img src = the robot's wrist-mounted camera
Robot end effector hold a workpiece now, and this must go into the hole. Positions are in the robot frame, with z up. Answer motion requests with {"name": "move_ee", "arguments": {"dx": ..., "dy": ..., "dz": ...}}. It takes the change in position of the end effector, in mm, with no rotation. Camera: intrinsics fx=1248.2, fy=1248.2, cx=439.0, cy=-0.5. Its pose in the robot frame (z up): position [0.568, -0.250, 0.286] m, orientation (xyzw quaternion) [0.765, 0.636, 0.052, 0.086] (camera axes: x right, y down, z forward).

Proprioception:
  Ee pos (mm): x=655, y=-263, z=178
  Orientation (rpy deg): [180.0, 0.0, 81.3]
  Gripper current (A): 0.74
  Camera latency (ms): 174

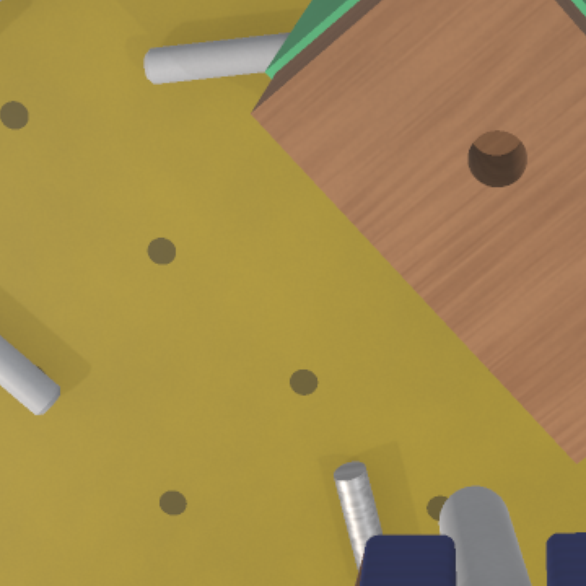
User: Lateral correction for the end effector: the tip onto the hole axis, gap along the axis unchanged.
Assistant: {"name": "move_ee", "arguments": {"dx": -29, "dy": 9, "dz": 0}}

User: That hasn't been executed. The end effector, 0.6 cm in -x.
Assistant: {"name": "move_ee", "arguments": {"dx": -6, "dy": 0, "dz": 0}}
